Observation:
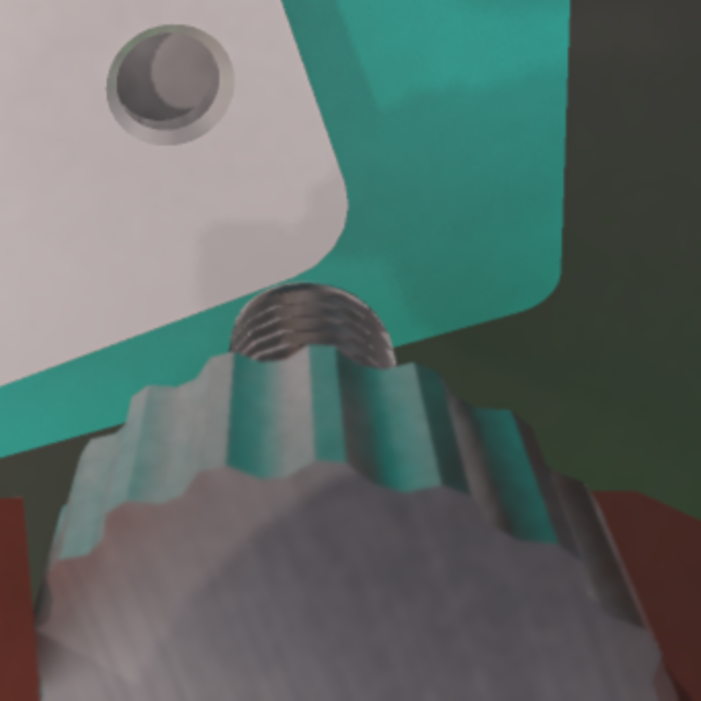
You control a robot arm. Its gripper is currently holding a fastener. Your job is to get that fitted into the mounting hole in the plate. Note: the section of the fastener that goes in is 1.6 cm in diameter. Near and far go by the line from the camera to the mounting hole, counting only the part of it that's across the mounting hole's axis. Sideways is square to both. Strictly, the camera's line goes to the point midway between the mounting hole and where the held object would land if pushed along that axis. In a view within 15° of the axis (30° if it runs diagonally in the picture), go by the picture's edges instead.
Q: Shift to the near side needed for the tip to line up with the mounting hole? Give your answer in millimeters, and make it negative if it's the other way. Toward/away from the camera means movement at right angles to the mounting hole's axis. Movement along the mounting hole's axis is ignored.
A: 4
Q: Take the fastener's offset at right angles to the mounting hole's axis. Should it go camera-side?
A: Yes.
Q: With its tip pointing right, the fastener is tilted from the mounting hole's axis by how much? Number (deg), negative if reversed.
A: 13
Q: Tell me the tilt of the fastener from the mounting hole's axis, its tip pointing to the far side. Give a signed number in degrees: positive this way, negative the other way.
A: 9
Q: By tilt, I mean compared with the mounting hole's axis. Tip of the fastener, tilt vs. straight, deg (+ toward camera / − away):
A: -9°
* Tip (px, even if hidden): (309, 348)
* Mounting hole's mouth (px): (170, 86)
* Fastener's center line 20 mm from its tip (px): (316, 474)
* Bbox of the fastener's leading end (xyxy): [235, 283, 386, 411]
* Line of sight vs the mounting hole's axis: 22°
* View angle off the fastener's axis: 30°
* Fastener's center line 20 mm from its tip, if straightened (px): (385, 483)
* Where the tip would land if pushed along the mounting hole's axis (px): (173, 107)
